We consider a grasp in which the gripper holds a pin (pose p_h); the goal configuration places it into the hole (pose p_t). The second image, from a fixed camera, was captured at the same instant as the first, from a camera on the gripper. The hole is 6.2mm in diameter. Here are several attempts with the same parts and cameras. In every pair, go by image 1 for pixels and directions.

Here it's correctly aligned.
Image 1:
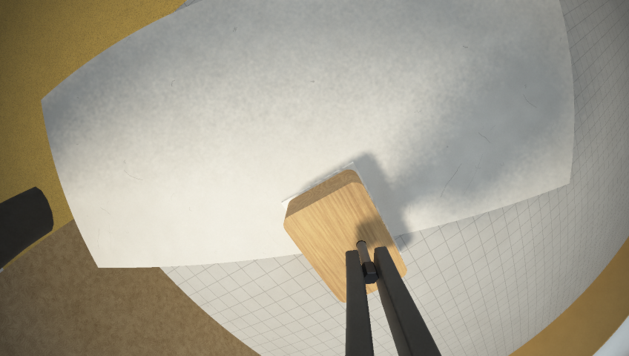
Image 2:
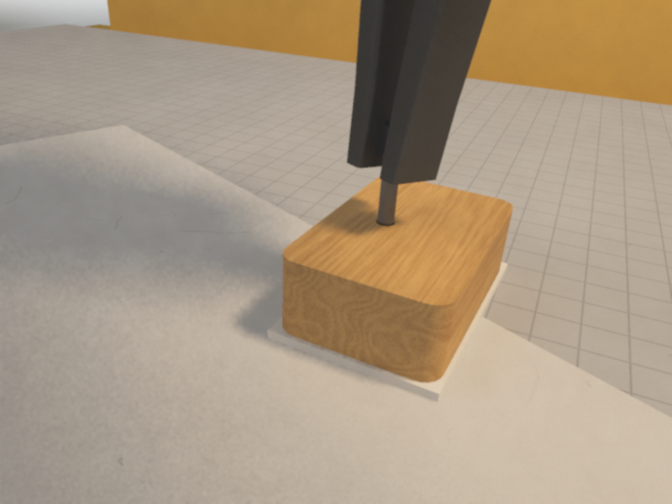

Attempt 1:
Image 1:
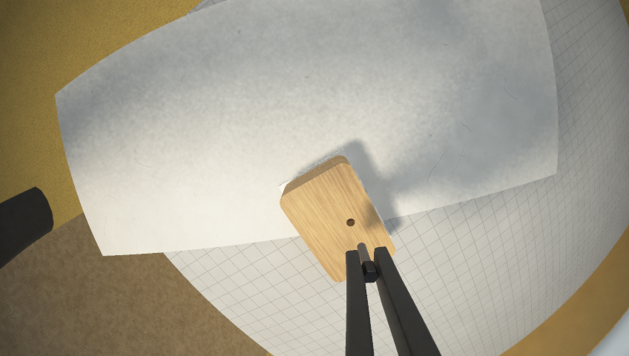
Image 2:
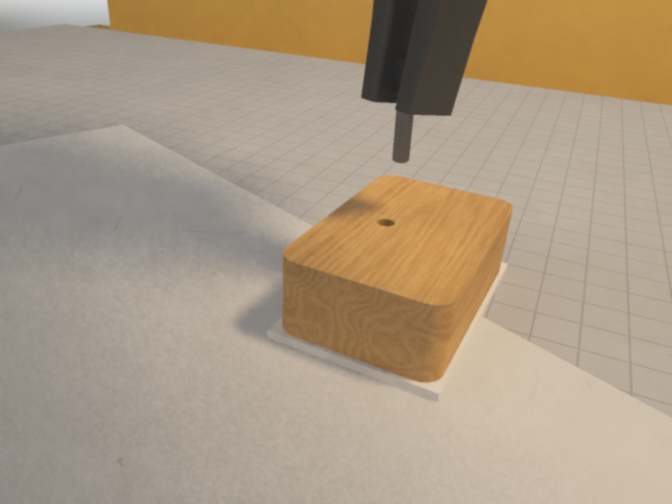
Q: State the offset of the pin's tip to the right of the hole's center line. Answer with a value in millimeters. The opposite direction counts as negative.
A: 2.2

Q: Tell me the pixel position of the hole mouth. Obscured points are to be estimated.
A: (350, 222)

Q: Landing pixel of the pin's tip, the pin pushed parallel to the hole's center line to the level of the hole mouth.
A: (356, 232)

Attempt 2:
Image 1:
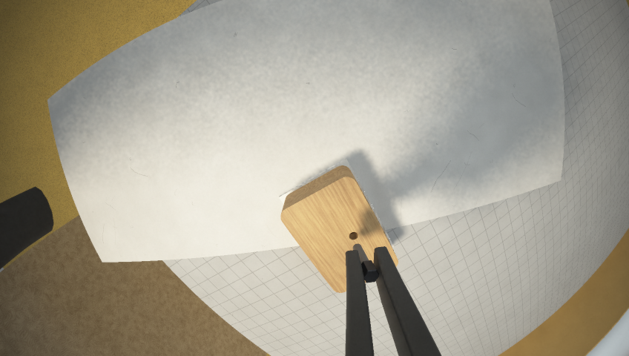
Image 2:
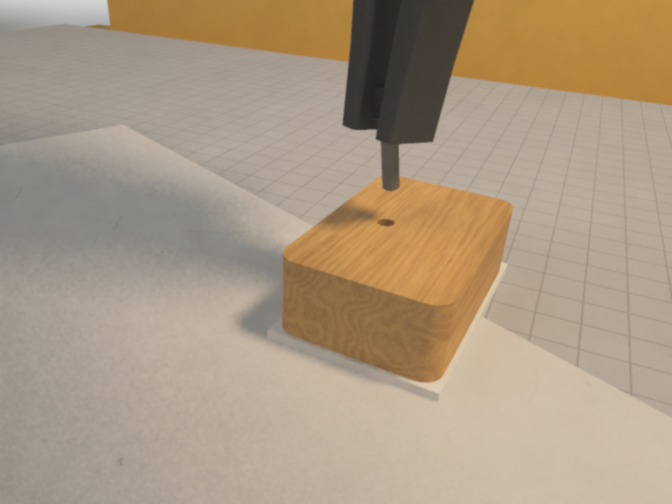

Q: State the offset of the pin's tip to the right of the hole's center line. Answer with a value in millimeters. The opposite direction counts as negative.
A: 0.2

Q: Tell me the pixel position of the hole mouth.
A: (353, 236)

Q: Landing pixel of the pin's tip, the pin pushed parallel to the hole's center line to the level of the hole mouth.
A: (354, 237)
